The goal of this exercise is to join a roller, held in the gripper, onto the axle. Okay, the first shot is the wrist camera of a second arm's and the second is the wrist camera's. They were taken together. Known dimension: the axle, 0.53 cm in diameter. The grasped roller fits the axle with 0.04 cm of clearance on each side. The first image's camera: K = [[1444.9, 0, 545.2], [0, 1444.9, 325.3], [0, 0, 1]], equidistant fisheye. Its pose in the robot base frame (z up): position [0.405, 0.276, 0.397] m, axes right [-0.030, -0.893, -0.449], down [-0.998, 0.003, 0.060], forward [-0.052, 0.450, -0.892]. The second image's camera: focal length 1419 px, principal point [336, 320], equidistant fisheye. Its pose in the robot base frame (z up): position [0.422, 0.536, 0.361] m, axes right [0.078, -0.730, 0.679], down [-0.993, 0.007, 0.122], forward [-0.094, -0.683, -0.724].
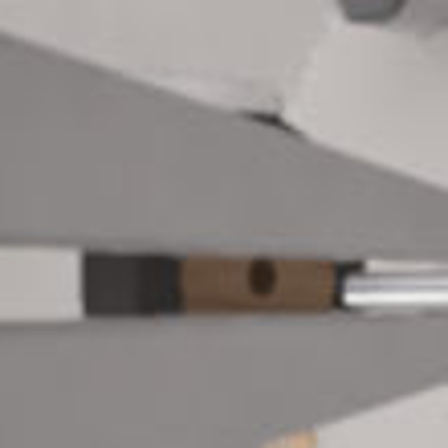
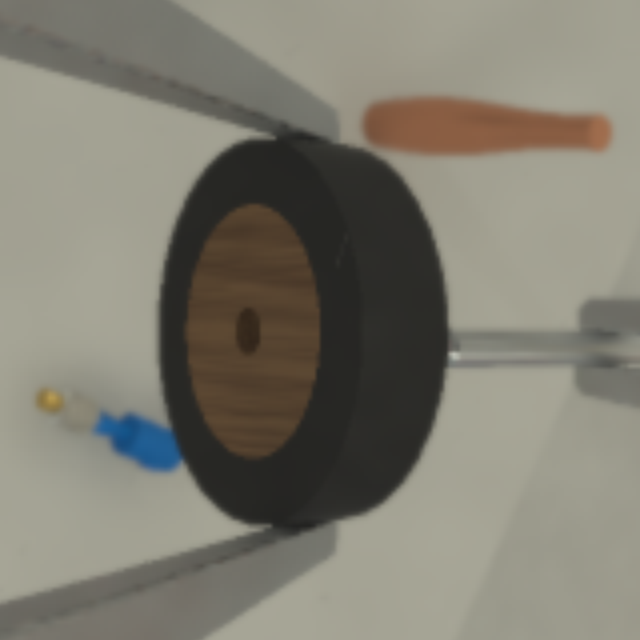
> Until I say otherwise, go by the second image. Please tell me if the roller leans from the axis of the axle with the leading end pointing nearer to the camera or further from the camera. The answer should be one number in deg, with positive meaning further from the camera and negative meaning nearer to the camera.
0
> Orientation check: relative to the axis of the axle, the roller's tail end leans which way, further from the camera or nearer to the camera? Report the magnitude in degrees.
0°
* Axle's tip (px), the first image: [352, 290]
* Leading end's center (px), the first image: [262, 276]
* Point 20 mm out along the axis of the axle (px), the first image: [254, 292]
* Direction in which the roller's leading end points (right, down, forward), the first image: [0.82, 0.00, -0.57]
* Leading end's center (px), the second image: [333, 331]
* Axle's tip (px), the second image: [443, 348]
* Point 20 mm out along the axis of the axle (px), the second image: [324, 349]
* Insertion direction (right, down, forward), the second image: [0.82, 0.01, 0.58]
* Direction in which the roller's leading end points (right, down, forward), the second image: [0.82, 0.01, 0.57]
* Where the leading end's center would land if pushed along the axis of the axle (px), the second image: [443, 332]
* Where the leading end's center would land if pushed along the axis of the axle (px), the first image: [353, 274]
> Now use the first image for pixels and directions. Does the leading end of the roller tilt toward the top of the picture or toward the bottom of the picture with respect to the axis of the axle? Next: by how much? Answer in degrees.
0°
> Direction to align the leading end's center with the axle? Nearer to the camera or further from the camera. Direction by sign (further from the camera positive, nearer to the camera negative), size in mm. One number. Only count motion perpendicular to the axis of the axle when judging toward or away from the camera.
-0.2
